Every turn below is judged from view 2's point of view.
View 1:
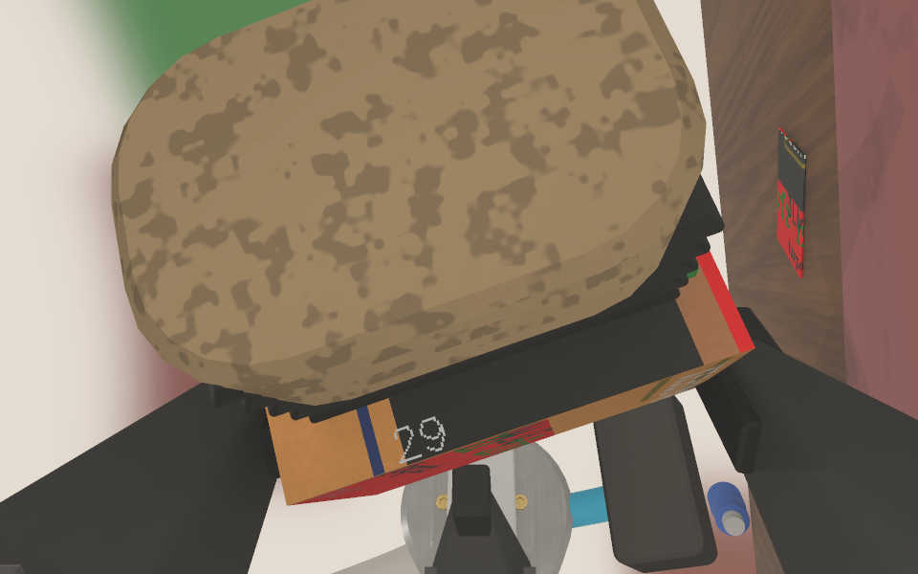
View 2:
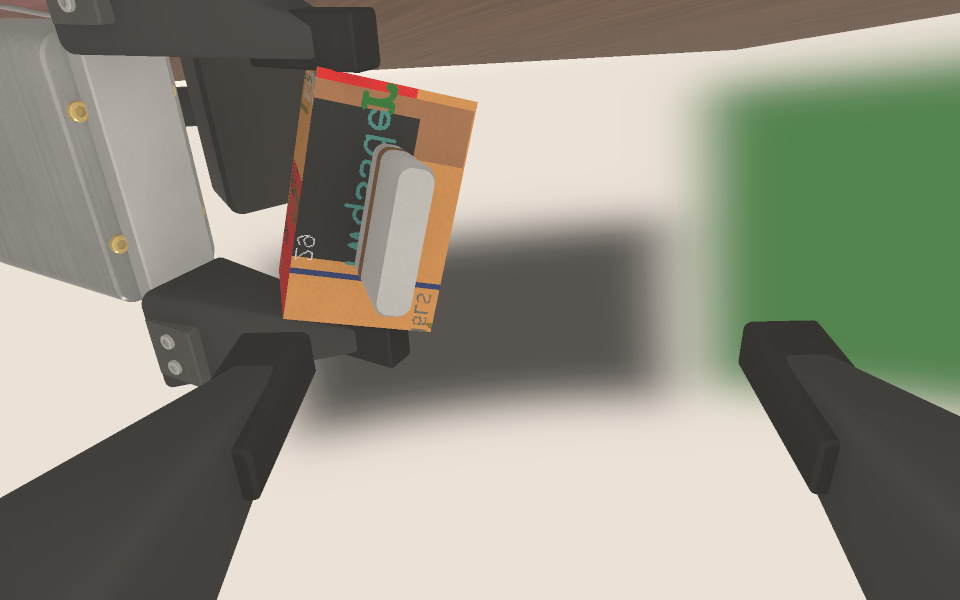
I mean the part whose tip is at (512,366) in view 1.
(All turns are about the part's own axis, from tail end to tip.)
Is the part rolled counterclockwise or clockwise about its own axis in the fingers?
Clockwise
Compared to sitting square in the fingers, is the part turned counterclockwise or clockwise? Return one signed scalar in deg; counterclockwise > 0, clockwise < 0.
-17.1
